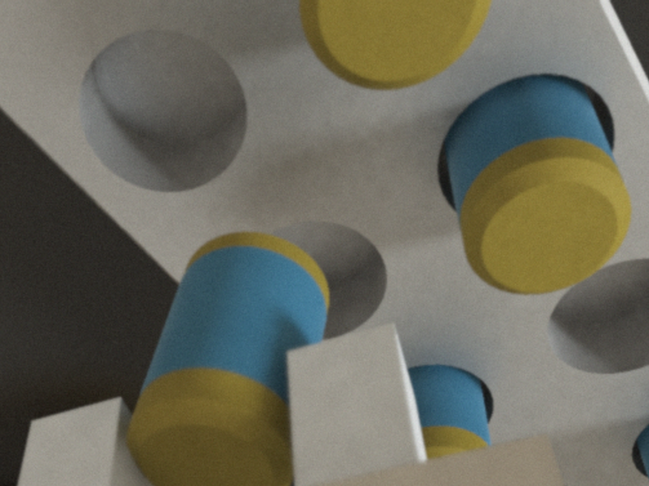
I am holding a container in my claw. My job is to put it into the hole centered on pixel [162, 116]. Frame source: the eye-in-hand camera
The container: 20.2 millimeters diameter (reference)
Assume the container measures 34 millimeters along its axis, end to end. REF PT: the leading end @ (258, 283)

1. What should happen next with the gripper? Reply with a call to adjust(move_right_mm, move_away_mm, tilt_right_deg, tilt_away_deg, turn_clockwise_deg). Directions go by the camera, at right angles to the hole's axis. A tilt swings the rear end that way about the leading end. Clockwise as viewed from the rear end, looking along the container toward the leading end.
adjust(-16.2, -12.4, 8, -4, 0)

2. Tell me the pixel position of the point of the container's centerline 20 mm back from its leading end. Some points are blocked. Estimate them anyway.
(229, 387)

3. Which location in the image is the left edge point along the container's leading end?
(201, 270)

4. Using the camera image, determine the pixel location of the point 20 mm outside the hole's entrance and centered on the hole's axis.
(145, 195)

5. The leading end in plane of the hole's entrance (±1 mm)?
No

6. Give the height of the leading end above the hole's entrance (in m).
0.018

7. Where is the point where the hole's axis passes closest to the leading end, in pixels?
(147, 186)

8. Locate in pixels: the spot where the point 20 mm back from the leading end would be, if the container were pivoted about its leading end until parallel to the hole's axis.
(251, 383)

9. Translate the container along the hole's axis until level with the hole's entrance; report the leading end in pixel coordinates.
(262, 210)
